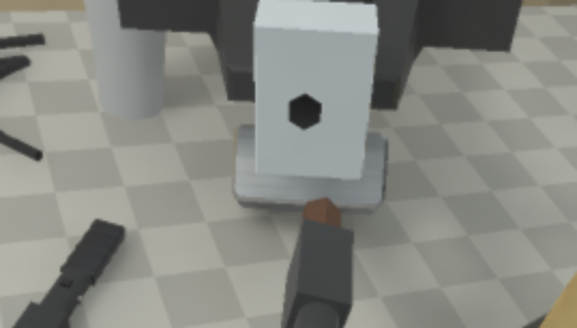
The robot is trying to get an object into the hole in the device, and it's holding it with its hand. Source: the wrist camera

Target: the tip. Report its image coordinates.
(321, 214)
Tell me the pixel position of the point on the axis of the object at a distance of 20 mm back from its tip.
(317, 277)
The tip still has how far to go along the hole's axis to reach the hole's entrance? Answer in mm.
34.1 mm
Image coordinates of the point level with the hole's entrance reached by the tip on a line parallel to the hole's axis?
(324, 129)
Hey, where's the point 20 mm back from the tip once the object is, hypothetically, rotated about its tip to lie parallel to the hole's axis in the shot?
(319, 279)
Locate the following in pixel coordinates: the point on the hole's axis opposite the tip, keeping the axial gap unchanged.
(298, 195)
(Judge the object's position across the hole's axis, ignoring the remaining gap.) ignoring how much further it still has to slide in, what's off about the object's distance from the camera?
it's too far
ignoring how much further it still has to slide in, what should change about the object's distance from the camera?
make it closer
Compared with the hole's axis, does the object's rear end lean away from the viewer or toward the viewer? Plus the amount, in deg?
1° toward
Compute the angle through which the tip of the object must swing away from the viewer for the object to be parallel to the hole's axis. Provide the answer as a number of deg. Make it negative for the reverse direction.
-1
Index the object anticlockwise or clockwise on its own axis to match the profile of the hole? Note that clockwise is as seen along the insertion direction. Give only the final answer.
Anticlockwise
